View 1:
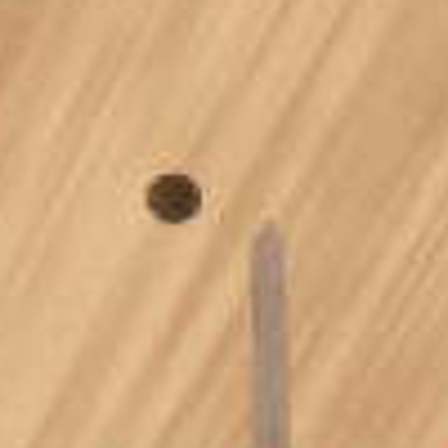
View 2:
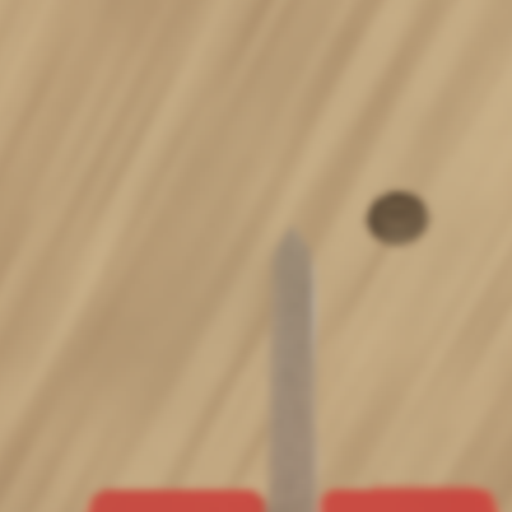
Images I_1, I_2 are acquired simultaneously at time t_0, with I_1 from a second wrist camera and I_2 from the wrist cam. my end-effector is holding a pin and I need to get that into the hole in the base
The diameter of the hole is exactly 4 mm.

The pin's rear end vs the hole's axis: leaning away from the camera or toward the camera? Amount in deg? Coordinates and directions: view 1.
0°
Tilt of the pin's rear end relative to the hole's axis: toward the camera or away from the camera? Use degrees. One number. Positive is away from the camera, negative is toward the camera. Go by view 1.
0
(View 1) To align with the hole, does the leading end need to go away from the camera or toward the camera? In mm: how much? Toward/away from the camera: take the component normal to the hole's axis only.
0 mm
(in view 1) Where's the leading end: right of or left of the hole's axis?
Right
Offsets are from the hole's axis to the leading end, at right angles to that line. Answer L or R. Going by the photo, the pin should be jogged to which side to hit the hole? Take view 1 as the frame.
L
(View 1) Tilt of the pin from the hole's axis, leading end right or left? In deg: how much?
0°
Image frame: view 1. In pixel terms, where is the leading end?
(268, 220)
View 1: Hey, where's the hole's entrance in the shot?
(173, 198)
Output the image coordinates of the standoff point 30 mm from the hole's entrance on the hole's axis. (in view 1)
(159, 440)
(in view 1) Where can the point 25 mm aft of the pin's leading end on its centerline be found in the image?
(268, 421)
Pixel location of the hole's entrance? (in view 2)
(397, 218)
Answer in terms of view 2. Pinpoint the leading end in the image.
(292, 227)
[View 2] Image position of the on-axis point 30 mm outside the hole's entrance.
(414, 496)
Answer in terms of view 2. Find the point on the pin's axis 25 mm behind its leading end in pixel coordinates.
(292, 457)
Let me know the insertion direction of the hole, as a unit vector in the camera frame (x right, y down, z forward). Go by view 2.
[-0.01, -0.50, 0.87]
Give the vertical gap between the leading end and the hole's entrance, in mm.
2 mm
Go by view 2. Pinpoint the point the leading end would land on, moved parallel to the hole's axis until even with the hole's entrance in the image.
(292, 210)
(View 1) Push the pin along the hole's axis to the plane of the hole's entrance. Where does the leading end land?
(268, 205)
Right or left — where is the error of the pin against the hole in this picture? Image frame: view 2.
Left
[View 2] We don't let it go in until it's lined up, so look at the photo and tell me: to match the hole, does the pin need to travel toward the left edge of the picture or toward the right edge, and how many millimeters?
Toward the right edge, 6 mm
